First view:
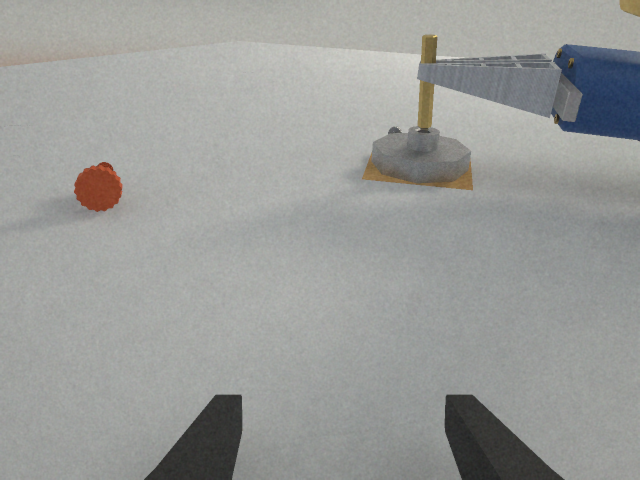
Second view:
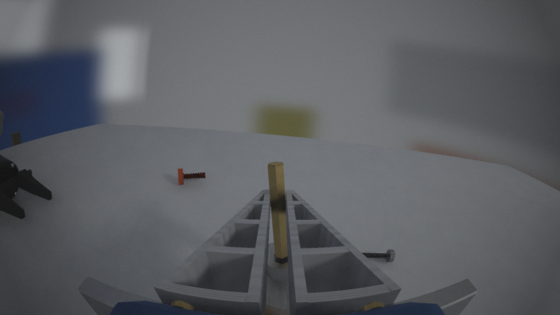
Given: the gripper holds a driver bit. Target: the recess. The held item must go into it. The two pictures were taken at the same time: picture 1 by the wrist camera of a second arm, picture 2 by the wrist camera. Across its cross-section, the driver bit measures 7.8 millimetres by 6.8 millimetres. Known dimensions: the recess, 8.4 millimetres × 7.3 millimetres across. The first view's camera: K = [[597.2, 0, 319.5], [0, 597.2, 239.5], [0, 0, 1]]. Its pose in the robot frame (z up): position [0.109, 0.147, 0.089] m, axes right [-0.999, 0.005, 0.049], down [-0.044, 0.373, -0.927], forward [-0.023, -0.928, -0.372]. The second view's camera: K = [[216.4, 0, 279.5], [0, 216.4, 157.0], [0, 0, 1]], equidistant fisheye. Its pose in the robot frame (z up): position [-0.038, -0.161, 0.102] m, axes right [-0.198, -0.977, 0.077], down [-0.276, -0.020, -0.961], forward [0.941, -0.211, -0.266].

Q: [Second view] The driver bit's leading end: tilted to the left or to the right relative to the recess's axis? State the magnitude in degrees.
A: Right, 2°

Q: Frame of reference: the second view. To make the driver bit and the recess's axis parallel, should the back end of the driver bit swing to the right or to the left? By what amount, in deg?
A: Right, 2°

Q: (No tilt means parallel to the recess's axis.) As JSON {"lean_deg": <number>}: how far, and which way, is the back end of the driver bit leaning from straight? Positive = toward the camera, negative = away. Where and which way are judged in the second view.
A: {"lean_deg": -3}
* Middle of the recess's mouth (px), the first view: (424, 130)
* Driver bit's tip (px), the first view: (424, 126)
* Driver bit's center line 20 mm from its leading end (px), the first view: (426, 91)
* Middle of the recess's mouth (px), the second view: (281, 257)
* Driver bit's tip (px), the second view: (281, 254)
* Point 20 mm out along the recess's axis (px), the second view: (281, 227)
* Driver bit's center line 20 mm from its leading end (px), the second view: (279, 222)
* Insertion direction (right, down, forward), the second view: [0.02, 0.96, 0.27]
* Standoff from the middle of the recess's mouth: 2.2 mm
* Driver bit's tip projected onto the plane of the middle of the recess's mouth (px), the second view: (281, 257)
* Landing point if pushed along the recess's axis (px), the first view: (424, 130)

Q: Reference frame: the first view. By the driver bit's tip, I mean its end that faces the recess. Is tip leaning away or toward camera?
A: away

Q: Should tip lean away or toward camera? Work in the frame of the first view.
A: toward
